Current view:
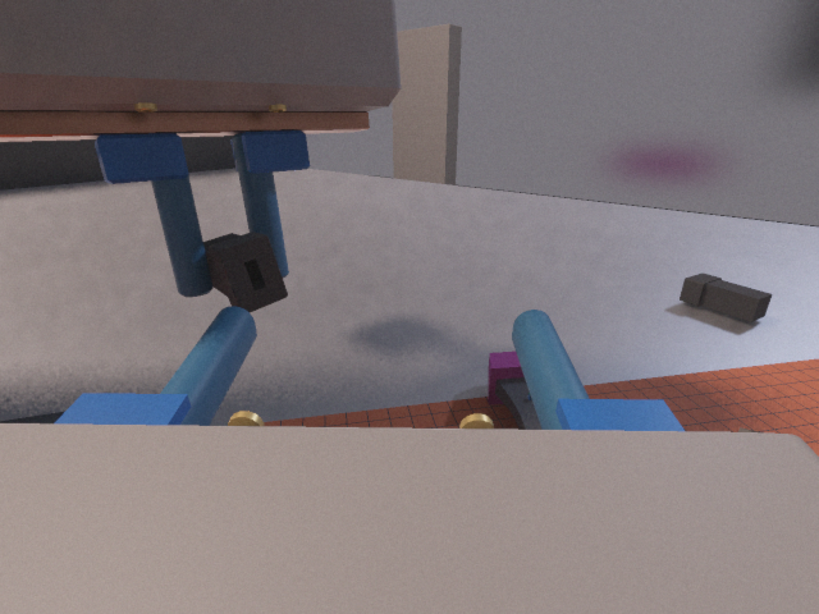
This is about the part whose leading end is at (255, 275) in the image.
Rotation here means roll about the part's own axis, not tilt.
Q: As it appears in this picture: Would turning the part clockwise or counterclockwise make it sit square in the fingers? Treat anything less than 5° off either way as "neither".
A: clockwise

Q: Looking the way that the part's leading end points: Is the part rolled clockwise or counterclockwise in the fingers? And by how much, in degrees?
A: clockwise, 10°
